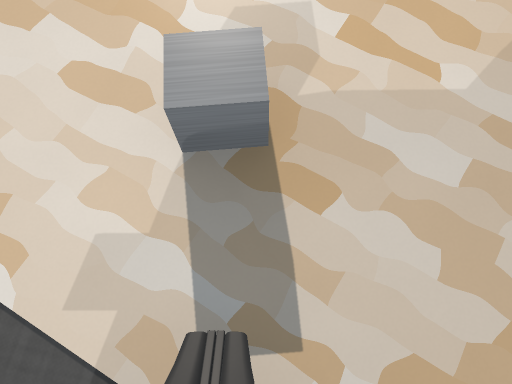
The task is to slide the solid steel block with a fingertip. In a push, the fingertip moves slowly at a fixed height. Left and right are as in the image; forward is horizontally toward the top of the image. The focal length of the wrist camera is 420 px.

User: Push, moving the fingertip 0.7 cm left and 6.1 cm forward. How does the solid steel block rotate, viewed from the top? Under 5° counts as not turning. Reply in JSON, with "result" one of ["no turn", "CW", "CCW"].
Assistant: {"result": "CW"}

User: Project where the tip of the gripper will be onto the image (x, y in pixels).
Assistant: (196, 92)

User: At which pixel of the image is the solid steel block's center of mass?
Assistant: (219, 93)

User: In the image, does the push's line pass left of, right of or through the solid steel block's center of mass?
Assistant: Left of it
